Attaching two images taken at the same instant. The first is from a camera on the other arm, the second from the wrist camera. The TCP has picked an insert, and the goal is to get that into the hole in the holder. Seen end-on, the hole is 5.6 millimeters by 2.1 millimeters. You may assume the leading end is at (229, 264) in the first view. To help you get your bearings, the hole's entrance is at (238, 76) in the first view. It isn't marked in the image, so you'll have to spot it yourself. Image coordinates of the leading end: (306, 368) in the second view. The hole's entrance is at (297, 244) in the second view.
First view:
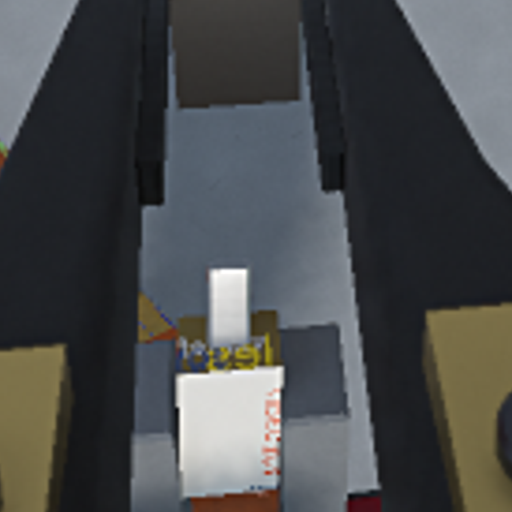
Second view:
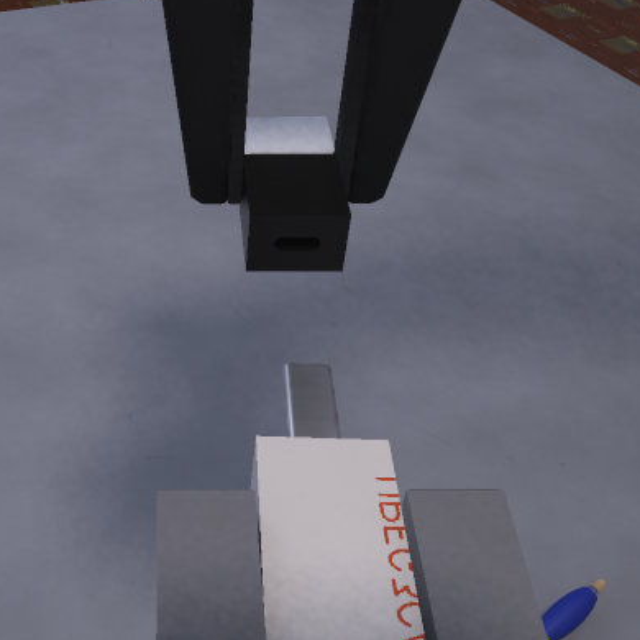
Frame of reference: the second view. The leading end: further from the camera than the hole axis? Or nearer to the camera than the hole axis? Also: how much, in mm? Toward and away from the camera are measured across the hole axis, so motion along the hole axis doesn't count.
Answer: Nearer, 3.1 mm
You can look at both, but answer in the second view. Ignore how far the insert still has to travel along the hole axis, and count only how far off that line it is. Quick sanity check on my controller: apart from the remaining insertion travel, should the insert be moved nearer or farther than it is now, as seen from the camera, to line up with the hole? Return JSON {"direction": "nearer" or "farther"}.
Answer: {"direction": "farther"}
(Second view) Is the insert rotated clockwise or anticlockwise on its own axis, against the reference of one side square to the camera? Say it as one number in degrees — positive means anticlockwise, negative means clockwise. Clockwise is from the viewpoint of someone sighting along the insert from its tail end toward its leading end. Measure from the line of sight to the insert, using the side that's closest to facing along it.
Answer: -10
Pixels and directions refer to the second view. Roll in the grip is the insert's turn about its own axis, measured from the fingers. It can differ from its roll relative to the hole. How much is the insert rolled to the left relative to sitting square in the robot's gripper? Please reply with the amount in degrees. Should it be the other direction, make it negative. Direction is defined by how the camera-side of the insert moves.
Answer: 0
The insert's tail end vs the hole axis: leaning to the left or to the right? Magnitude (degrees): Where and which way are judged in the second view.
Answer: Left, 2°
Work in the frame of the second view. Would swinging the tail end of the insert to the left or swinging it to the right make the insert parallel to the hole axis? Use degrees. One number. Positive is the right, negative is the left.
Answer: 2
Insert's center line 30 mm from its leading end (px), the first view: (228, 435)
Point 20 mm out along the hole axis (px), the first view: (244, 215)
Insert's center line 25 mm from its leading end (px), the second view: (329, 584)
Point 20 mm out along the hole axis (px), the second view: (317, 358)
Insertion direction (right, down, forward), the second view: [0.00, -0.67, 0.74]
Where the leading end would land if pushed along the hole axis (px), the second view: (283, 225)
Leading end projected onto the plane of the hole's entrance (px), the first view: (220, 96)
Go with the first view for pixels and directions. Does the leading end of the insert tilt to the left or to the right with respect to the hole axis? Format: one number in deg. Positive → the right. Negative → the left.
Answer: 2
